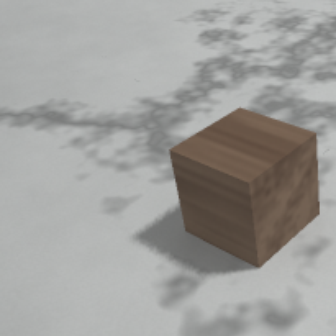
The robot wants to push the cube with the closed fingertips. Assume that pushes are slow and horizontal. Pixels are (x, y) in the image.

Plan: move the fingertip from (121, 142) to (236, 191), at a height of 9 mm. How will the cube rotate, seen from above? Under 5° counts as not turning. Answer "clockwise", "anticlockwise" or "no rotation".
no rotation
